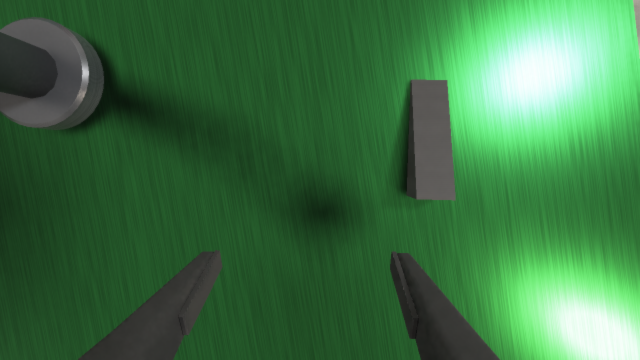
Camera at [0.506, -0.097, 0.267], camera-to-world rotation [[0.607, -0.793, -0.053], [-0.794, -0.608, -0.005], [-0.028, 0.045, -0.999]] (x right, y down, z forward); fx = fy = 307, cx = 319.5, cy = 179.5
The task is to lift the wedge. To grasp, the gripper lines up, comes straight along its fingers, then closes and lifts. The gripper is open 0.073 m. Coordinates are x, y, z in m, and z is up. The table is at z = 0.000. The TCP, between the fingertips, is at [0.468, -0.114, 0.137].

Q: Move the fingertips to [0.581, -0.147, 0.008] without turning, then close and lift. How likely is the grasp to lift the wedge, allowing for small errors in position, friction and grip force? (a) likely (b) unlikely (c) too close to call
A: a

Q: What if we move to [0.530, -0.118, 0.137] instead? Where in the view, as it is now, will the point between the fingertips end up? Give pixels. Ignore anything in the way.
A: [401, 148]

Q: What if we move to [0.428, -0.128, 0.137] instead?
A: [275, 349]
